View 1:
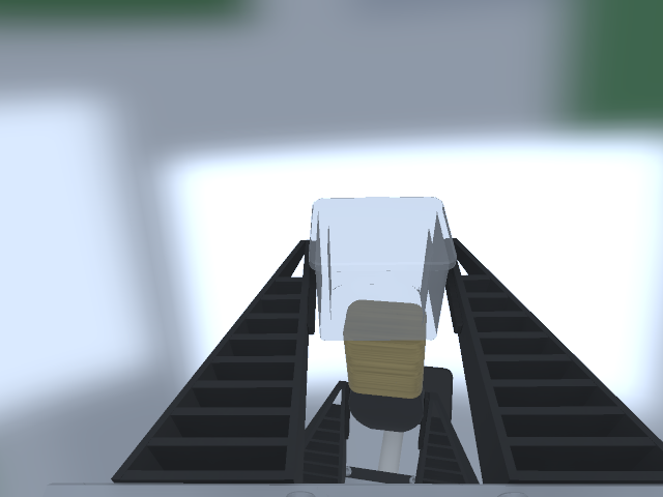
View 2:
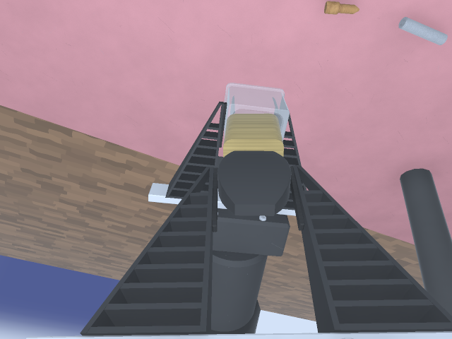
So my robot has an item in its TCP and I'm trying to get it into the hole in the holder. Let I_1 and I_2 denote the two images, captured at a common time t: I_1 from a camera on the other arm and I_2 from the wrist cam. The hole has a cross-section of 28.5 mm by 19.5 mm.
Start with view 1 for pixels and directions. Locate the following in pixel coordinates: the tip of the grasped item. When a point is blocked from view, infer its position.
(385, 321)

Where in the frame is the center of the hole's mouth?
(376, 308)

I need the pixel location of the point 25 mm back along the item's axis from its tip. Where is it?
(385, 363)

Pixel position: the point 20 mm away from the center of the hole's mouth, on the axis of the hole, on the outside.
(374, 347)

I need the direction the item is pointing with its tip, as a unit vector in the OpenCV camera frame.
[-0.08, -0.73, -0.68]

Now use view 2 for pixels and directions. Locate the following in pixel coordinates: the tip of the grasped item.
(252, 128)

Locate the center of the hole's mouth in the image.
(256, 128)

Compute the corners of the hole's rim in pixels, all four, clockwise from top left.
(233, 109), (283, 115), (276, 145), (229, 140)

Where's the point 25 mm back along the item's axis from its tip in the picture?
(252, 150)

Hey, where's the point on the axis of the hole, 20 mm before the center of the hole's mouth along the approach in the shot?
(258, 144)

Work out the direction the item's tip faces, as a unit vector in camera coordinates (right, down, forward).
[0.06, -0.51, 0.86]

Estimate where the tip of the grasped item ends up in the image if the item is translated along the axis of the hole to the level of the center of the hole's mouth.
(251, 120)

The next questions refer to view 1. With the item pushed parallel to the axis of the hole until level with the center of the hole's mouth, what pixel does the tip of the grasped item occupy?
(386, 298)

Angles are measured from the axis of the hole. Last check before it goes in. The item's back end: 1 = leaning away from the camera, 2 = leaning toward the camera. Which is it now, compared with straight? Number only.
1

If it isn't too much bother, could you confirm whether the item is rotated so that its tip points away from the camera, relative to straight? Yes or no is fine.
No

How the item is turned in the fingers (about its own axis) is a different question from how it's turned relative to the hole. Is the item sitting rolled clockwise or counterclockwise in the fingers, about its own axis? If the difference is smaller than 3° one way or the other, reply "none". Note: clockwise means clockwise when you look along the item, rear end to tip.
none

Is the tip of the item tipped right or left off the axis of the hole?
Left

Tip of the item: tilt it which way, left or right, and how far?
3° to the right

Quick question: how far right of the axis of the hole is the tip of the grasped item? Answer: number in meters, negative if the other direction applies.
0.0032

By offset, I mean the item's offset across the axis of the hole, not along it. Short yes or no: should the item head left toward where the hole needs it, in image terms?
Yes

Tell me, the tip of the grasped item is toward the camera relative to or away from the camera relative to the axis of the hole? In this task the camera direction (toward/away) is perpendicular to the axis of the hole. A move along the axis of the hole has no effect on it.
Away

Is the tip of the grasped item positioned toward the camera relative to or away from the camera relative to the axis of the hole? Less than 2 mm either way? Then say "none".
Away

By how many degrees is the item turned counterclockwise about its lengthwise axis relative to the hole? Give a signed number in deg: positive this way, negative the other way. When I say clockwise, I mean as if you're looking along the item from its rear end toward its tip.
9

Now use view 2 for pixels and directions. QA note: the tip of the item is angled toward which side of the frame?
Right
